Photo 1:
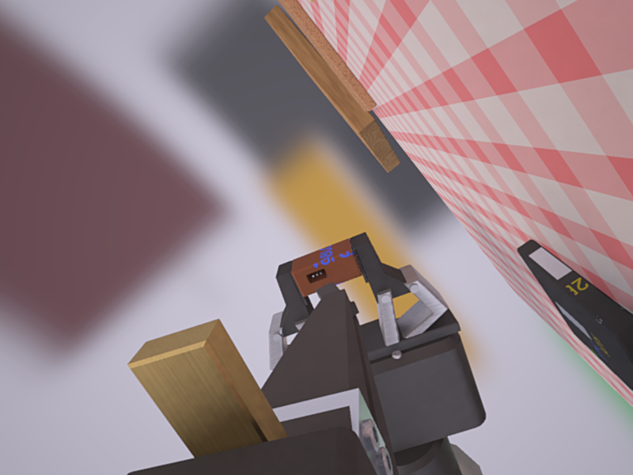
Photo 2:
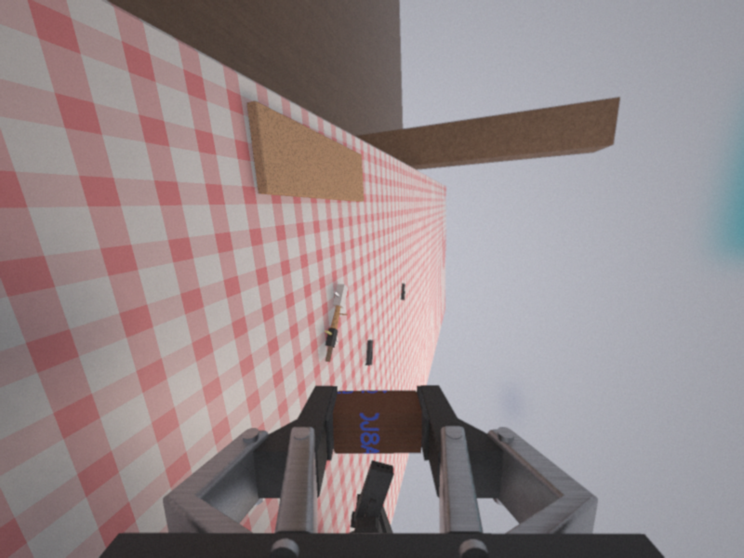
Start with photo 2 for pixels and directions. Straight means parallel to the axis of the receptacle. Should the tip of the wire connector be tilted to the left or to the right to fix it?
The tip should be tilted to the left.

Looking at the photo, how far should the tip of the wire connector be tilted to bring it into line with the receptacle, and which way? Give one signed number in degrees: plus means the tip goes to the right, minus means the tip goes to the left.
-17°

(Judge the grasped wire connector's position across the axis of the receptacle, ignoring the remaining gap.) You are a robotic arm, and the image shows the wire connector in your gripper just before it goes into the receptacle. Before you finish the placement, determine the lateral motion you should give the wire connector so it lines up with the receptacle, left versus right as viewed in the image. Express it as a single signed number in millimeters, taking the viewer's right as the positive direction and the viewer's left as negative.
+3 mm

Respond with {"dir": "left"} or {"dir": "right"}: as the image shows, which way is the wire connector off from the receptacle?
{"dir": "left"}

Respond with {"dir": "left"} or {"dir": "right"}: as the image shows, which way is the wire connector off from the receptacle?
{"dir": "left"}

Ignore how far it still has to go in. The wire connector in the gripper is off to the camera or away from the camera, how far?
To the camera, 4 mm.

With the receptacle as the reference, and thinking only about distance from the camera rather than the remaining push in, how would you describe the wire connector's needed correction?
Further from the camera

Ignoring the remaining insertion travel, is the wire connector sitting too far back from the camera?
No.
